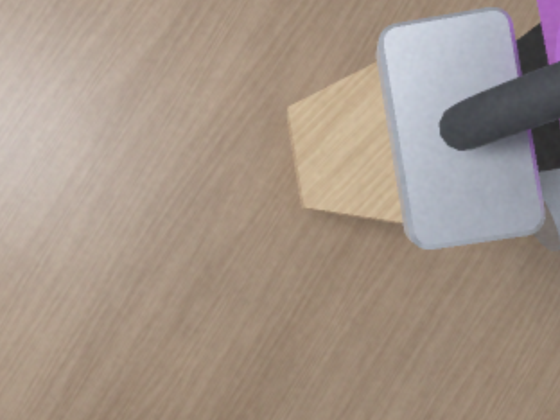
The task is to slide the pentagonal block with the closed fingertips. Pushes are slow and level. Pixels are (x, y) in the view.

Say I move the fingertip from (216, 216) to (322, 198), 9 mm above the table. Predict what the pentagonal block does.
It slides, and turns counterclockwise by about 5° (seen from above).
